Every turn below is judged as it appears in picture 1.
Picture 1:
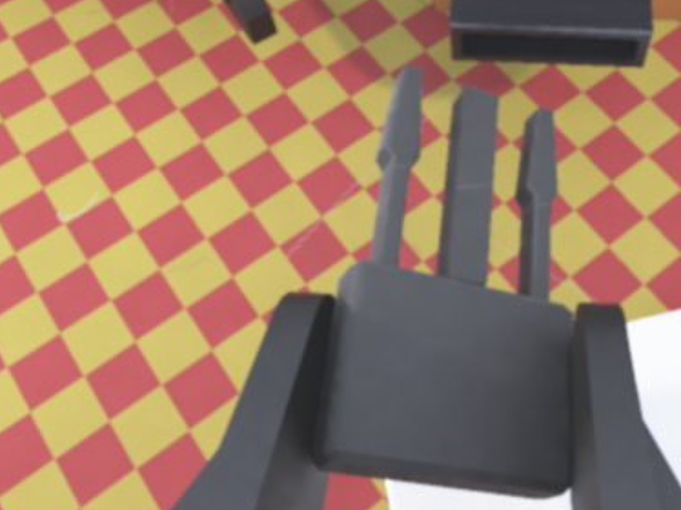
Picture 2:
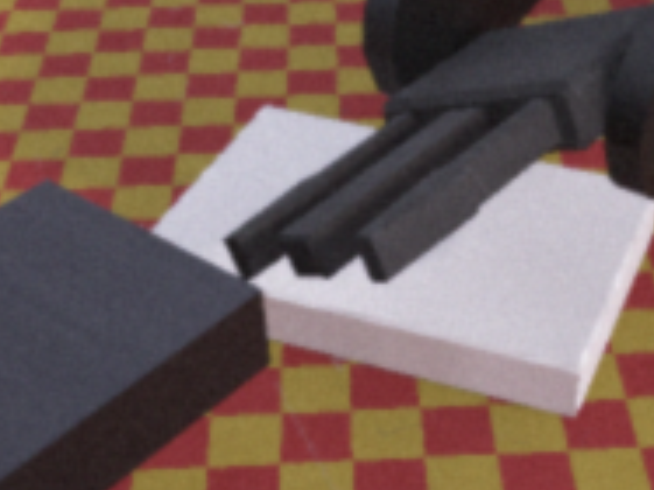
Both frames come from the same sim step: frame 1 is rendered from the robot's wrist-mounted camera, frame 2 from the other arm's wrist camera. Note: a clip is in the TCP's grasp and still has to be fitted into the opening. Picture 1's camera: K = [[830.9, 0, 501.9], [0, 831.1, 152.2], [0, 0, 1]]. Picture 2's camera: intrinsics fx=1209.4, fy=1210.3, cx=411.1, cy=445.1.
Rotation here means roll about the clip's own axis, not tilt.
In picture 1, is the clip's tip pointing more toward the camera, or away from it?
away
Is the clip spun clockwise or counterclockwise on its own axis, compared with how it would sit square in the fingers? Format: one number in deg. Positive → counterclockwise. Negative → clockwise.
-24.7
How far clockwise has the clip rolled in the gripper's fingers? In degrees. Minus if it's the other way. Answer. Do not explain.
24.7
